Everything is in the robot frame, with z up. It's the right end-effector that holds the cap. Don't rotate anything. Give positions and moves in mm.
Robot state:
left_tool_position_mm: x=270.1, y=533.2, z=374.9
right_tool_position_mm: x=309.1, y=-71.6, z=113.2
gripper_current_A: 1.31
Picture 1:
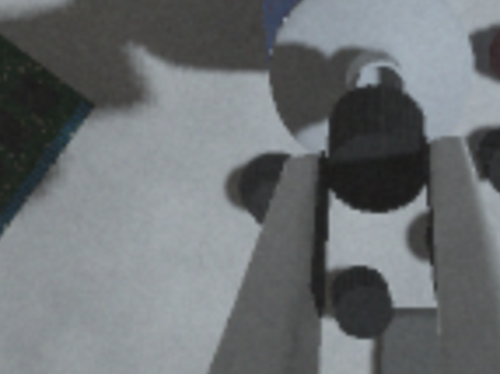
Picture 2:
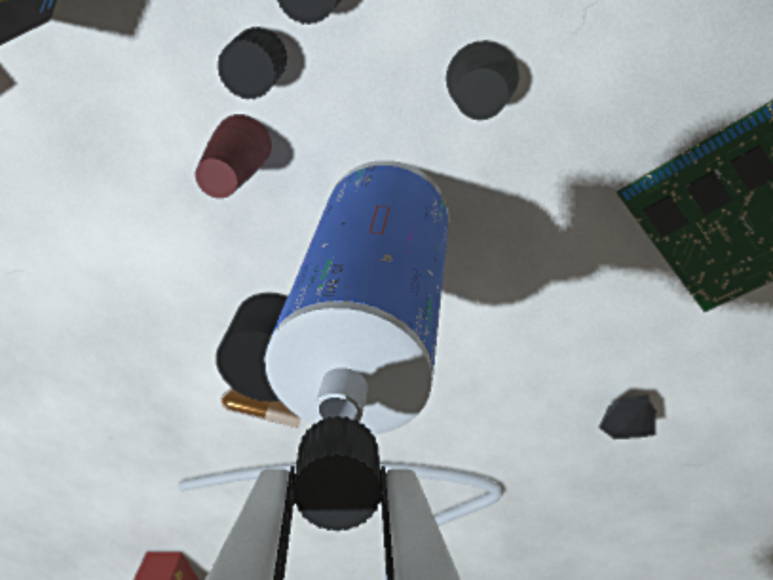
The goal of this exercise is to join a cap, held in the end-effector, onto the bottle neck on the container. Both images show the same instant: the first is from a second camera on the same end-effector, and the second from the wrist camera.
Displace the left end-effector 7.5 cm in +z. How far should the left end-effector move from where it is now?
x=0.0, y=0.0, z=75.0
